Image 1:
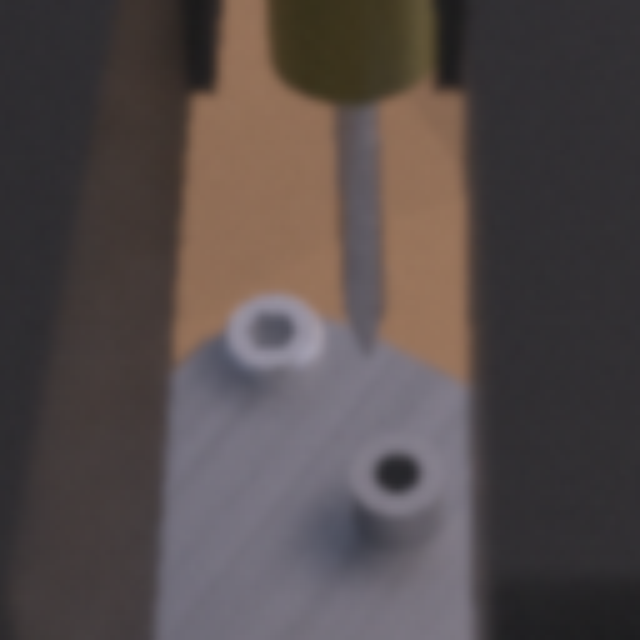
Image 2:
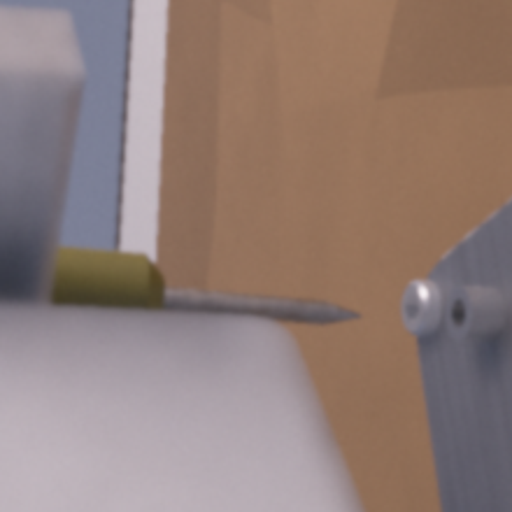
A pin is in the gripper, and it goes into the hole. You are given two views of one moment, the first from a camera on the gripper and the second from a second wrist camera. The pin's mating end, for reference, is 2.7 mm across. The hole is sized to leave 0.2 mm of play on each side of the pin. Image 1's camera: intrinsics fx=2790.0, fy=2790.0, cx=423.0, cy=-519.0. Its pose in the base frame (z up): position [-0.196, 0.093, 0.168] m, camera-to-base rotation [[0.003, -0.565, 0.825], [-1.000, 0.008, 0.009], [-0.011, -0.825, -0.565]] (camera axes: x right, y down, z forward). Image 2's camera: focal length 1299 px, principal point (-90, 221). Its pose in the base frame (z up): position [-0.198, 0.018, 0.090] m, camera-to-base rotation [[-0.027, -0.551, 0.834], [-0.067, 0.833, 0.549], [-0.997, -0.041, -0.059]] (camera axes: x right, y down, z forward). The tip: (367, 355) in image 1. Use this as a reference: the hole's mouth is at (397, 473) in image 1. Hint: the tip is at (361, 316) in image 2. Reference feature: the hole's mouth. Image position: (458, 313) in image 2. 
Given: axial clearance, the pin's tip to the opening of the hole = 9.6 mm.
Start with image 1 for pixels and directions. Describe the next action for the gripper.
Swing the pin's tail end 6° to the near side, pivoting on its tip. Shift the pin 1.6 mm right and 1.1 mm to the near side. Then slide it straight in.
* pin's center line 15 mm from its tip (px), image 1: (358, 160)
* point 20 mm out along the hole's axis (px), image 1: (391, 250)
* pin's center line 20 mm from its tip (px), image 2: (170, 299)
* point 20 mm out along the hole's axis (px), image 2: (270, 306)
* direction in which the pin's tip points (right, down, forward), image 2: [1.00, 0.08, -0.03]
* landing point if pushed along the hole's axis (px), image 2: (450, 319)
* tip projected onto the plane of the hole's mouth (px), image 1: (370, 458)
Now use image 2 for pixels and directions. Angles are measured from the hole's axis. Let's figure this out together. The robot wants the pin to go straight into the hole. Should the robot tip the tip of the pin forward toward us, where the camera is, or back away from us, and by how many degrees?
Back away from us, 5 degrees.
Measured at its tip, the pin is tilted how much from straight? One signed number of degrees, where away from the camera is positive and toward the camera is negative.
-5°
